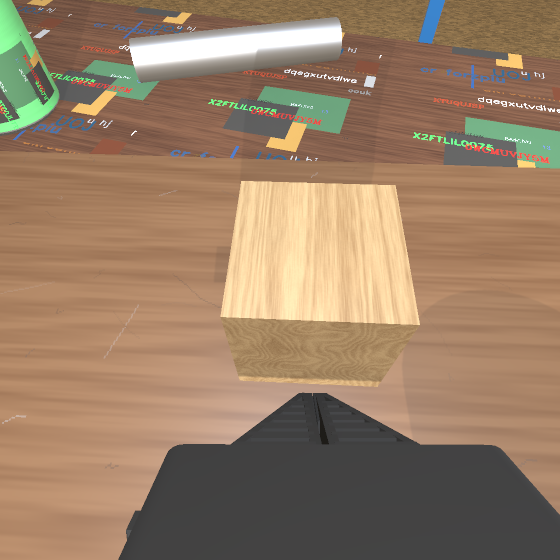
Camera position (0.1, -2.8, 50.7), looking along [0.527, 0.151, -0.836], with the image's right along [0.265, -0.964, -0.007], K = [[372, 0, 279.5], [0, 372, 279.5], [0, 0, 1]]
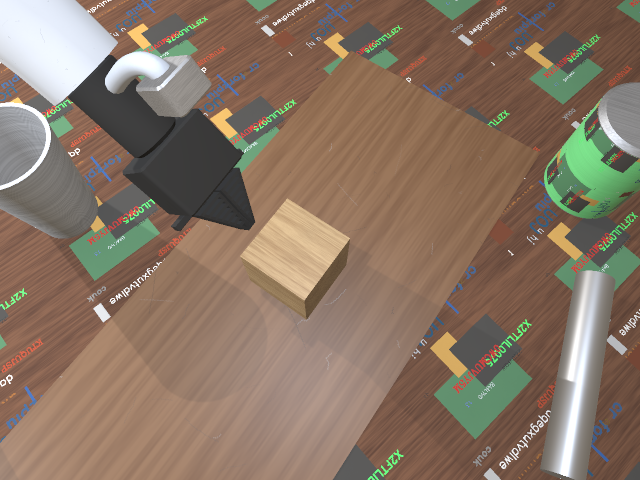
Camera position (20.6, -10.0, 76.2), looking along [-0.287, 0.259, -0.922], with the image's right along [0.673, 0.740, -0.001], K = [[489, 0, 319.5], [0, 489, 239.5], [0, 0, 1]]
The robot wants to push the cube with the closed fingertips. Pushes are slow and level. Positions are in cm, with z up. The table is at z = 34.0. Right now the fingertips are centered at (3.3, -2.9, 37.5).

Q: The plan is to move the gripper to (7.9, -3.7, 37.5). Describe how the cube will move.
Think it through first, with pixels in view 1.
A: The push goes from (312, 415) to (355, 307).
In view 1, it goes mostly up.
The center of mass is at (312, 289). Projected to the push's height, it's at (313, 284).
The push's line passes right of the center of mass.
Pushing up, right of the center of mass, turns it counterclockwise.
Answer: It slides, and turns counterclockwise by about 25° (seen from above).
